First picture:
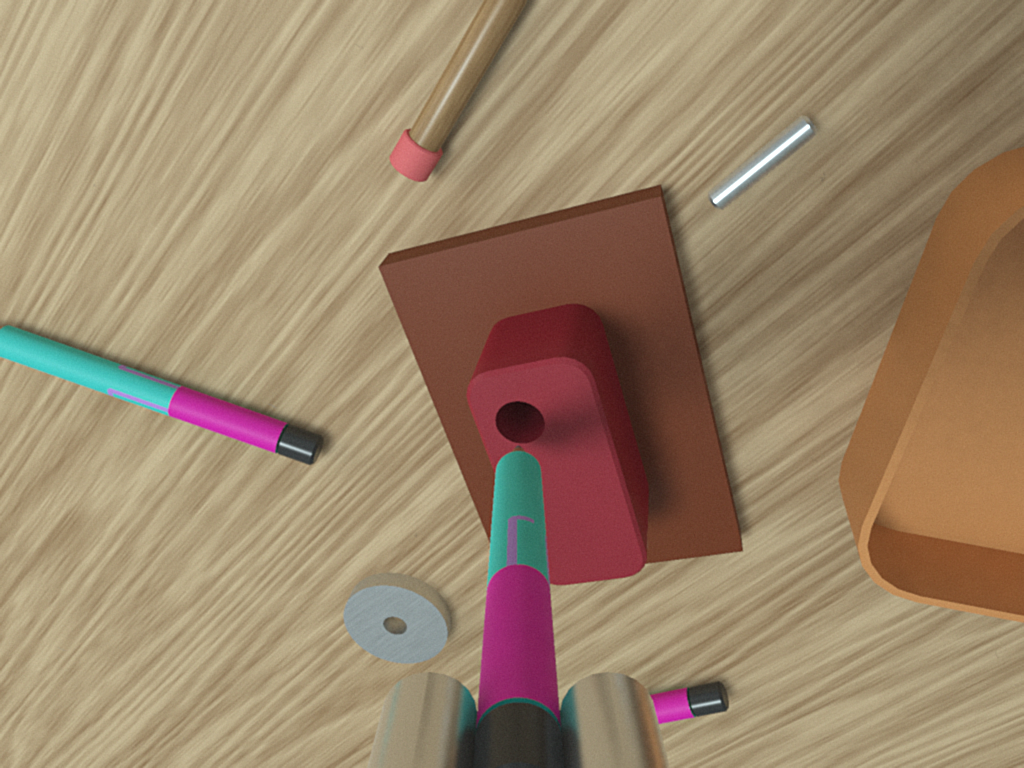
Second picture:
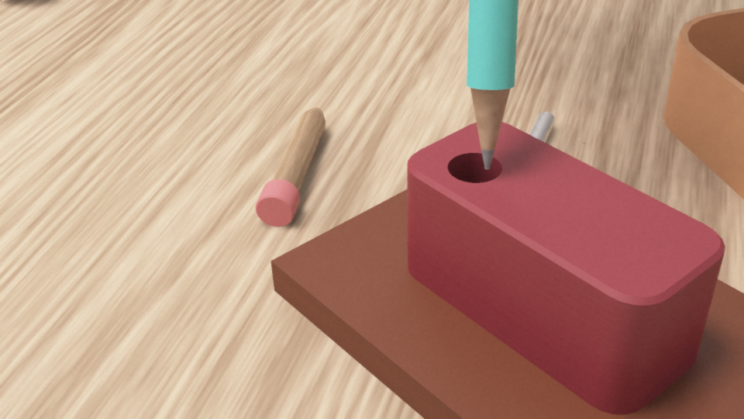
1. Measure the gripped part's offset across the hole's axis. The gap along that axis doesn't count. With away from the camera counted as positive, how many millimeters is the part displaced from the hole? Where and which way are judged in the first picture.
5.5 mm
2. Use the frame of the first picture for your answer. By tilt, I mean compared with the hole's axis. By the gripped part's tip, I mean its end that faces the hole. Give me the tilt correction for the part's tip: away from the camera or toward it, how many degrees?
Toward the camera, 17.9°
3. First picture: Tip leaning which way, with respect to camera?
Away from the camera.
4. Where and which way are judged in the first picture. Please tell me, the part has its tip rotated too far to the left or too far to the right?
Too far to the left.
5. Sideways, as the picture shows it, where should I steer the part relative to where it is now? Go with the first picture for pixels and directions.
Further left
